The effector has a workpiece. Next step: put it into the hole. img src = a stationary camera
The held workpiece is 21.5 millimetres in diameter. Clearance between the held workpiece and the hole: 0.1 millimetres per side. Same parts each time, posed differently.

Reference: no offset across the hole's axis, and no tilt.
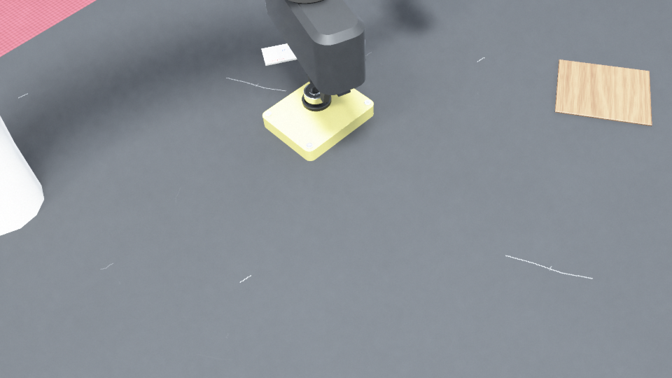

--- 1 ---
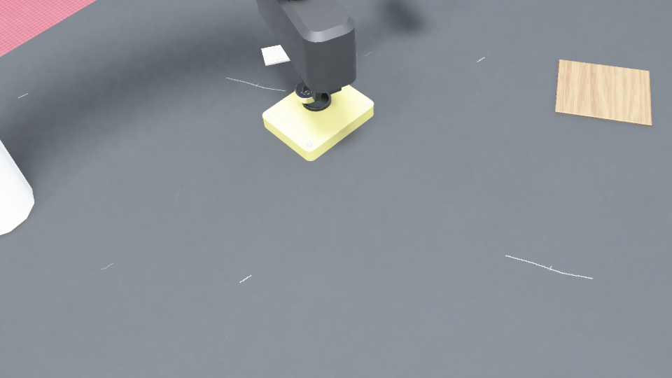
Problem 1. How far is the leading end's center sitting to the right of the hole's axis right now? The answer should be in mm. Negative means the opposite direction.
-7
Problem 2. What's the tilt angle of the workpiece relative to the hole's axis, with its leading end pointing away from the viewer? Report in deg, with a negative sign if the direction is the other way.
6
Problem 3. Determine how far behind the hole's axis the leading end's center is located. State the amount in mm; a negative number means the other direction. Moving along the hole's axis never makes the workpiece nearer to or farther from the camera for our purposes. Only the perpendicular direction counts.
-3
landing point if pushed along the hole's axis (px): (309, 100)

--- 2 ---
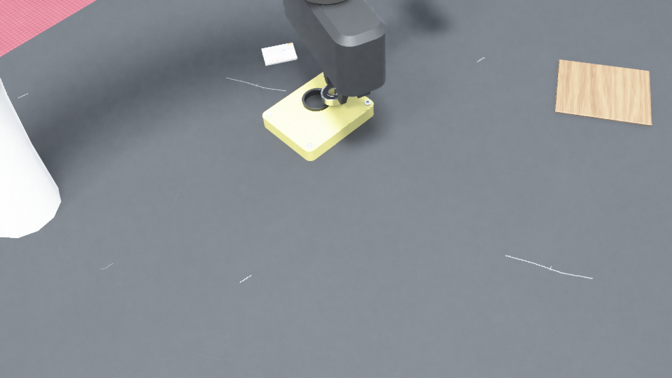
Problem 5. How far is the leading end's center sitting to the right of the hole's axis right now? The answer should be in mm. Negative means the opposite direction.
15
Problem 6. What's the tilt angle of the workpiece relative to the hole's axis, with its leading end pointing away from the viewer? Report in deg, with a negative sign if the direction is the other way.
-2
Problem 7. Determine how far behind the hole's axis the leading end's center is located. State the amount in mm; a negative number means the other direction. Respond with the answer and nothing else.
-4
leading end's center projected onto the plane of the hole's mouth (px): (333, 99)

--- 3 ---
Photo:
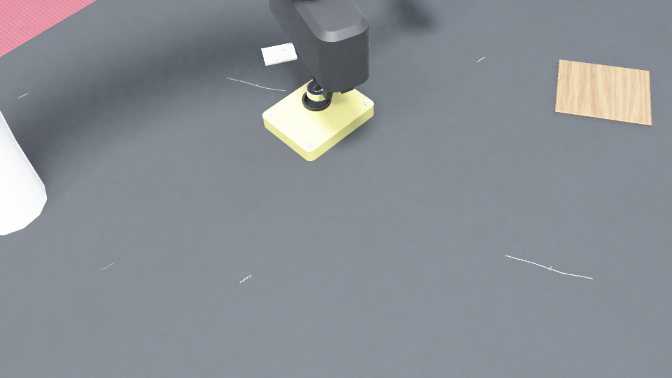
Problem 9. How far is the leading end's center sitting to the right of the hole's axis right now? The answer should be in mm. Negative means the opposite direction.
3
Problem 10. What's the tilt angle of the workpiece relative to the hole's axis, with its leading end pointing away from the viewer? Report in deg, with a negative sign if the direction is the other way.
0
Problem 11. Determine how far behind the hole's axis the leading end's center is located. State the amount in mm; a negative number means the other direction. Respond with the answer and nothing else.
0
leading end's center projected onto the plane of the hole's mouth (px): (319, 98)

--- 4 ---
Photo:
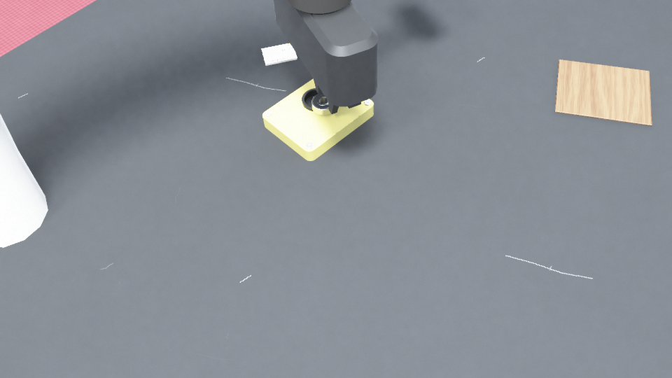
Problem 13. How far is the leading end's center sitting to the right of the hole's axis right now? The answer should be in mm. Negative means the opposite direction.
6
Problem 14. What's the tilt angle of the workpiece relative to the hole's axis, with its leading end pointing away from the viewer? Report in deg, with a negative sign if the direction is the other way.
-1
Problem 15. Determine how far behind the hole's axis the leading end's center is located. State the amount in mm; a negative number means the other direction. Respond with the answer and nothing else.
-12
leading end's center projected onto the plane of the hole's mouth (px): (324, 106)

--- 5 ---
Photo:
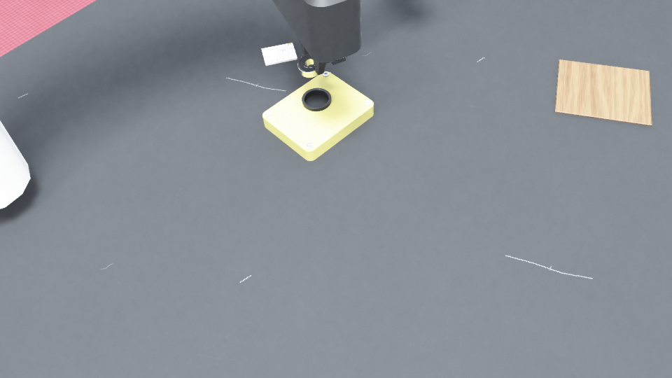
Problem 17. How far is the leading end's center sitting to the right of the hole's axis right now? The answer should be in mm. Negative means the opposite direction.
-2
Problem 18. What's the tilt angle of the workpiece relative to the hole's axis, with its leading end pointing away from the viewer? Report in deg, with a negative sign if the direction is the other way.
6
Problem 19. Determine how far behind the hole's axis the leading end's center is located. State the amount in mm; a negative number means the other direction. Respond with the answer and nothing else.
5
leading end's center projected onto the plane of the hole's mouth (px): (314, 94)

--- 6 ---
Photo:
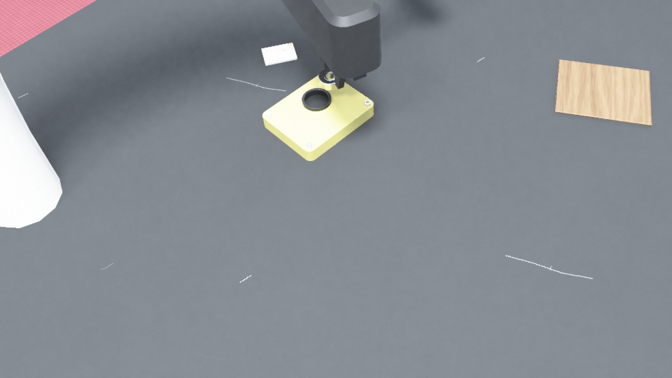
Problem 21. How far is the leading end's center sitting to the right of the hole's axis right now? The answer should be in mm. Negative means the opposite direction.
14
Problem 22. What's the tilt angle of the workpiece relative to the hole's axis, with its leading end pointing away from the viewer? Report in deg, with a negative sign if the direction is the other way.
0
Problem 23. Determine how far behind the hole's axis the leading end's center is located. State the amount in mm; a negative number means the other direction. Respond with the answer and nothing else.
6
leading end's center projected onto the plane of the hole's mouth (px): (331, 92)

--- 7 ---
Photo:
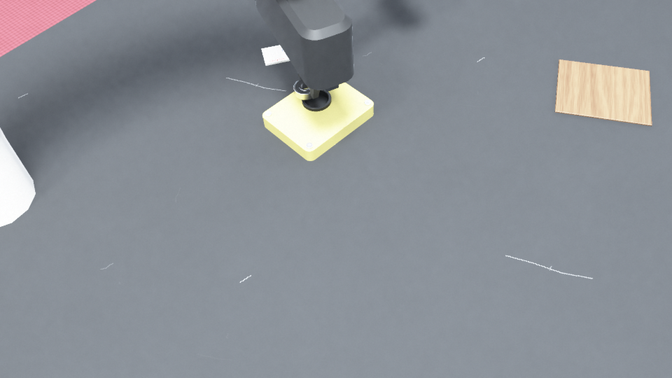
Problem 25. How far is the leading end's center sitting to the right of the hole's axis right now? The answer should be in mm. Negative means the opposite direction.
-9
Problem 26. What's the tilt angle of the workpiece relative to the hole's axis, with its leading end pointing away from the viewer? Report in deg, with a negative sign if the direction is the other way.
0
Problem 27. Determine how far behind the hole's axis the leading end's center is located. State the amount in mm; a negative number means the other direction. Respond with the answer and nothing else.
7
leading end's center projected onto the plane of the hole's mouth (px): (306, 93)
